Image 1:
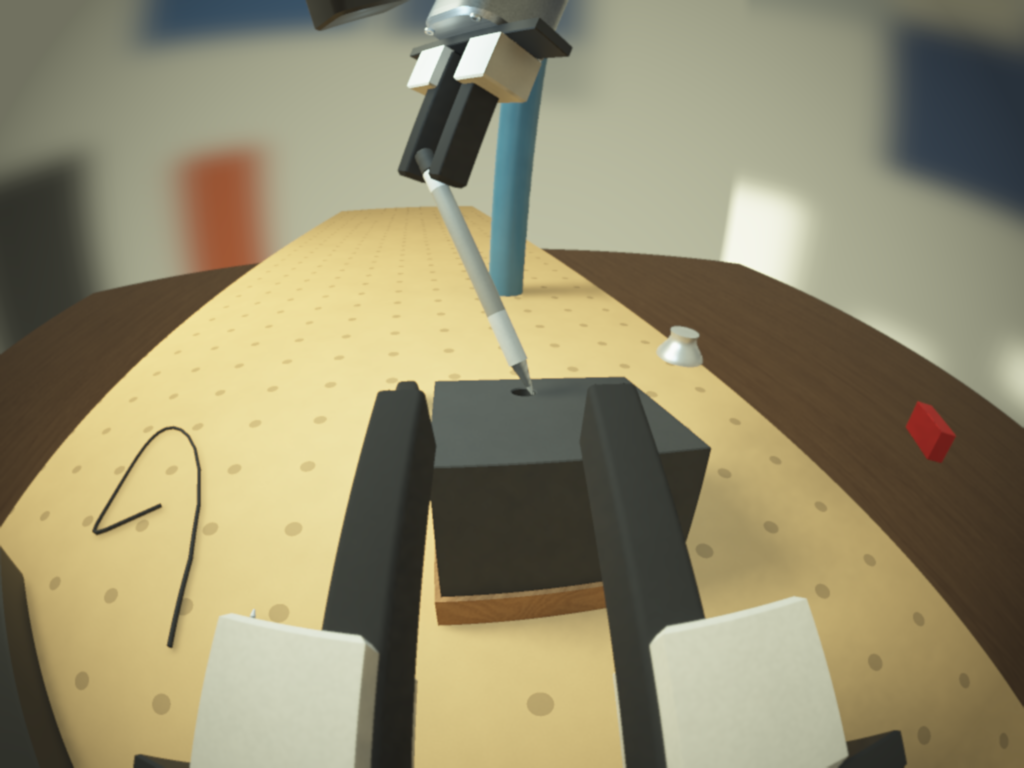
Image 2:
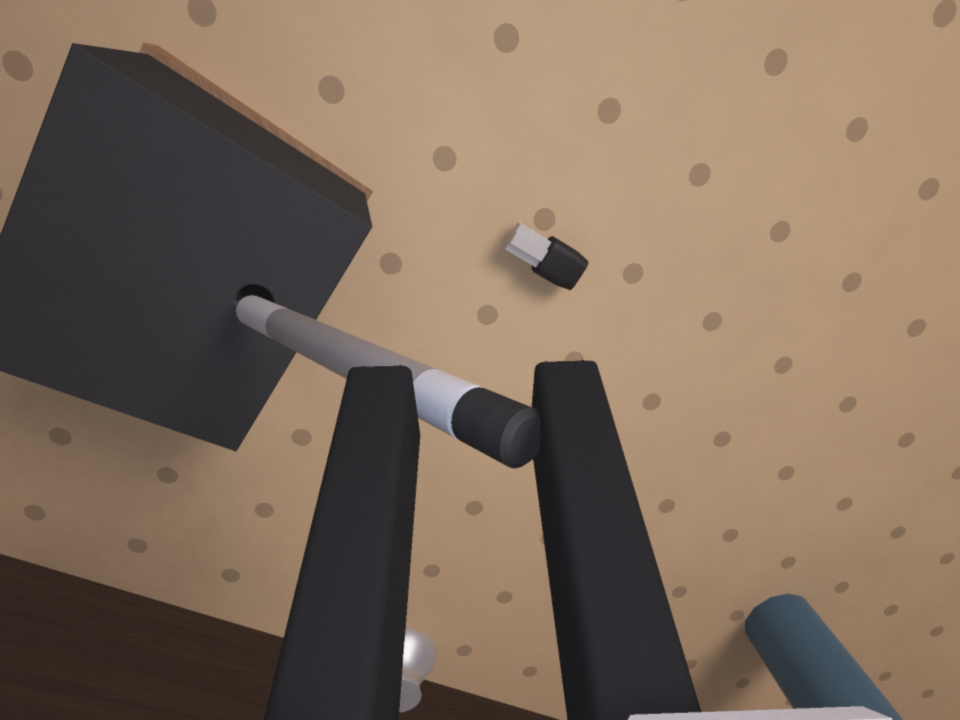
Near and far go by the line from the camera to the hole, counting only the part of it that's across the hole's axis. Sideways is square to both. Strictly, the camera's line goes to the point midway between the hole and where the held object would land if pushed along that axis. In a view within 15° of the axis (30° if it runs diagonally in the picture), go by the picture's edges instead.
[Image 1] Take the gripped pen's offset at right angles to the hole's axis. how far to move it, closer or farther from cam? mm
farther, 3.8 mm
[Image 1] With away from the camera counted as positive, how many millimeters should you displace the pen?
3.8 mm
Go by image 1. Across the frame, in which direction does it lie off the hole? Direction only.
right
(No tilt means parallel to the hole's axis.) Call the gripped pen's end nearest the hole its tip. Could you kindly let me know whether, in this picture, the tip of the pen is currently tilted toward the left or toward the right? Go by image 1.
The tip is tilted toward the right.
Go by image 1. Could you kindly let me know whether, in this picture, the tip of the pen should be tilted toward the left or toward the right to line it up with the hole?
The tip should be tilted toward the left.
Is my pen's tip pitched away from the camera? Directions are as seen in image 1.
No.
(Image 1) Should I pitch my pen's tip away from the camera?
Yes.
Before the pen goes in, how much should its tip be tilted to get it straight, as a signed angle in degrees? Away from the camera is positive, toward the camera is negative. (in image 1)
+14°
